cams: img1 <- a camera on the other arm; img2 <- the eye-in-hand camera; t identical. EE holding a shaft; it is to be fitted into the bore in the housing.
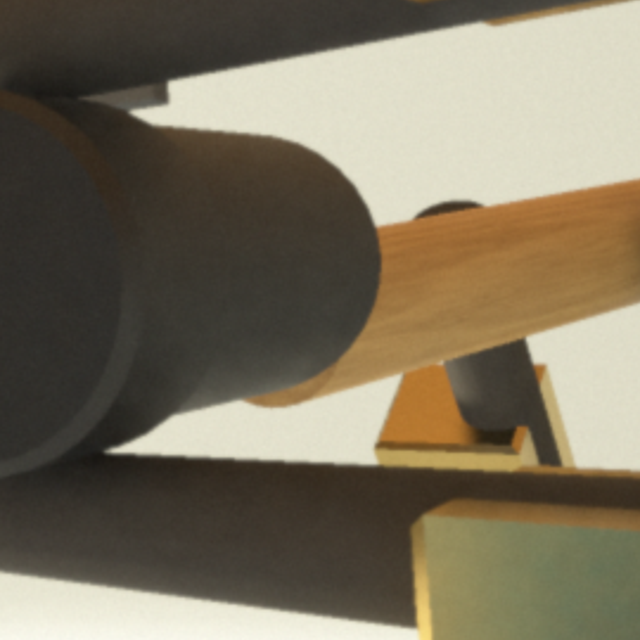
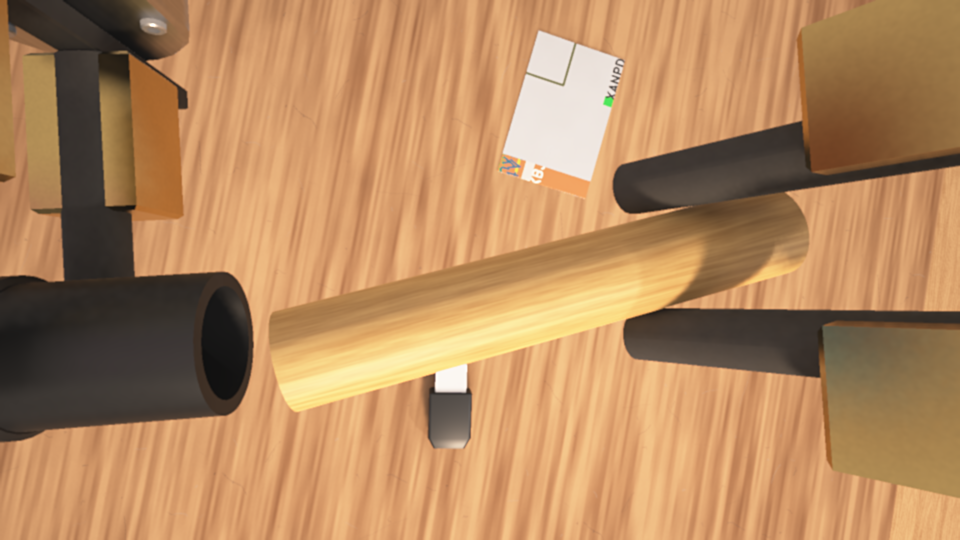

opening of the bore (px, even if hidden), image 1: [236, 265]
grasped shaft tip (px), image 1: [262, 328]
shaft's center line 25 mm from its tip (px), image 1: [385, 299]
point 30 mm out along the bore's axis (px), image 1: [347, 257]
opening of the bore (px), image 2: [227, 342]
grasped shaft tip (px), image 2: [286, 360]
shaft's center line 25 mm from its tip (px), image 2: [423, 324]
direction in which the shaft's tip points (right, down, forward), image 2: [-0.96, 0.24, -0.15]
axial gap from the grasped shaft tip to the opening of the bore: 13 mm
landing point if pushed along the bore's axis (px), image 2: [211, 366]
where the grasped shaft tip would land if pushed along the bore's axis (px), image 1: [209, 336]

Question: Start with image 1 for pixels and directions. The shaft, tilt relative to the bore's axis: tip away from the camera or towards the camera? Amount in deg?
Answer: 11 deg away

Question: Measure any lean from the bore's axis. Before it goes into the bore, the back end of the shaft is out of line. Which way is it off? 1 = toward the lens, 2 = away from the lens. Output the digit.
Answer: 1

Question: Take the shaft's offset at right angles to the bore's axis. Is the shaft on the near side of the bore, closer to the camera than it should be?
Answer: No

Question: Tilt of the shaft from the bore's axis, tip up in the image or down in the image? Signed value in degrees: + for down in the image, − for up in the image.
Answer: 4

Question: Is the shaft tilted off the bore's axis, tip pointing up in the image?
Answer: no

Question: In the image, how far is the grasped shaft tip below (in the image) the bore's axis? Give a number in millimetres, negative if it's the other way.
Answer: 7

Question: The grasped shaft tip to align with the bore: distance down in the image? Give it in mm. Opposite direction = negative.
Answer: -7
